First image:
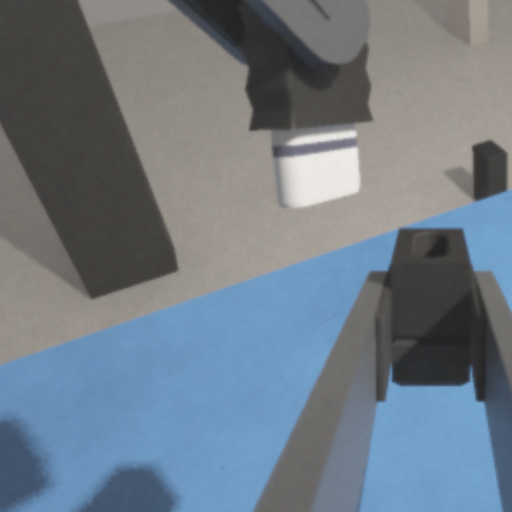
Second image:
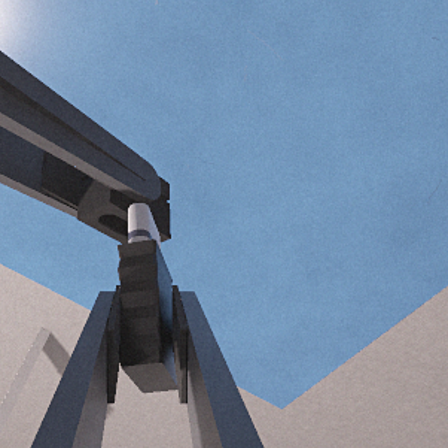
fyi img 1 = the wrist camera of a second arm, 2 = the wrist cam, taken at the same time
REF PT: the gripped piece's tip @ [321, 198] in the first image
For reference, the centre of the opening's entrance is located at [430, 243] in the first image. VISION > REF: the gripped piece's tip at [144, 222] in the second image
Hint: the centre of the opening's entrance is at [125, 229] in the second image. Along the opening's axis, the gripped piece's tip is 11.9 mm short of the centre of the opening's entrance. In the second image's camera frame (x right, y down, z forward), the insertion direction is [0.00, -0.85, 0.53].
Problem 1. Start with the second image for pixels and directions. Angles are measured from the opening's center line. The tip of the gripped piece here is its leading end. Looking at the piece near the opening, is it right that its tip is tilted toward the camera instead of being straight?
No
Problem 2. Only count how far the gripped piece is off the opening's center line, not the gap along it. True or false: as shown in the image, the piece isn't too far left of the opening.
True
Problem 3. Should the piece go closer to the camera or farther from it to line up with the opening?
Farther
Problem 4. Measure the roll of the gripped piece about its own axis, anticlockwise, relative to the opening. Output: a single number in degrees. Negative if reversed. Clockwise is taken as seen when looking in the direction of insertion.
-29
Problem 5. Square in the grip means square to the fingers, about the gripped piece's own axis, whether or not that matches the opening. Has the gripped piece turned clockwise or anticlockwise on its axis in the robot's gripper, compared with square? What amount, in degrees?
anticlockwise, 13 degrees
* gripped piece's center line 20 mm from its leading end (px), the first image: [312, 89]
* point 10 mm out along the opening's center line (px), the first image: [430, 196]
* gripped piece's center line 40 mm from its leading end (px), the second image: [150, 360]
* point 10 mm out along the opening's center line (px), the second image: [124, 255]
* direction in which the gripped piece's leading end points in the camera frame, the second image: [-0.04, -0.83, 0.56]
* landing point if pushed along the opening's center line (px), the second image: [144, 188]
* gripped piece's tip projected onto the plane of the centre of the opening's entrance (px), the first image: [323, 260]
